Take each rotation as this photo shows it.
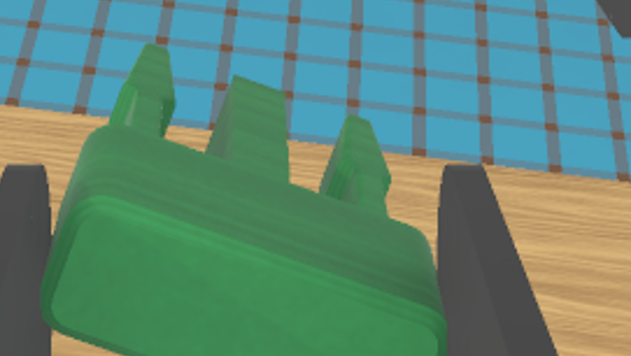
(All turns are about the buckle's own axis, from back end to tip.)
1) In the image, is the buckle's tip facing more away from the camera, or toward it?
Away
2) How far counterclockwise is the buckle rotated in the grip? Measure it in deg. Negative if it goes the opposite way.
-20
